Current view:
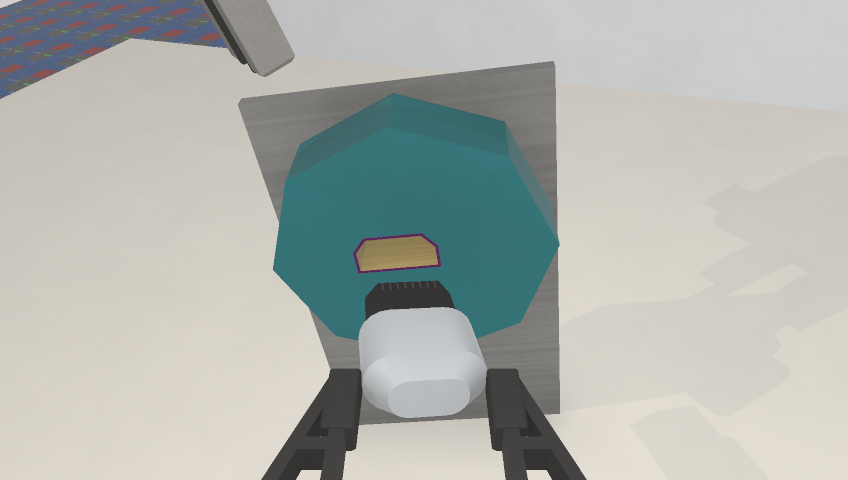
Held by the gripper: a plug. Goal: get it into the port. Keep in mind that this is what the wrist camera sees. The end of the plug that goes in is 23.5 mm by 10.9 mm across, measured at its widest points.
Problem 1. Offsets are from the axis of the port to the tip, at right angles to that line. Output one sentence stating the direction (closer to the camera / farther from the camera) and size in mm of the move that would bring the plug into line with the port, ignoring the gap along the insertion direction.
Move it 1 mm farther from the camera.
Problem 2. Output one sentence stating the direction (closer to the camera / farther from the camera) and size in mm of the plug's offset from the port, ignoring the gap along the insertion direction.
The plug is 1 mm closer to the camera.
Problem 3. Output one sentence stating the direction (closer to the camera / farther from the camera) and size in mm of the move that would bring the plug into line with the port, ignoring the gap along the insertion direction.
Move it 1 mm farther from the camera.
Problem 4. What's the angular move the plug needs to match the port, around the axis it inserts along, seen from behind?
10.2 degrees counterclockwise
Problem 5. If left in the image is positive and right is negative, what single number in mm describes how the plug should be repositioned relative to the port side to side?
+5 mm
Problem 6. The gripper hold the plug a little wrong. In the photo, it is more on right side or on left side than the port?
Right side
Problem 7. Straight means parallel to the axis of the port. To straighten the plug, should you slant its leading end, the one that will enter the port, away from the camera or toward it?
toward
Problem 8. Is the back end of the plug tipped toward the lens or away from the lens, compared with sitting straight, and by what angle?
Toward the lens, 13.3°
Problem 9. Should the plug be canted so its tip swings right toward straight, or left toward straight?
Right
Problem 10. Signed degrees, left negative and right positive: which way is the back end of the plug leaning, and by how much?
+8.5°
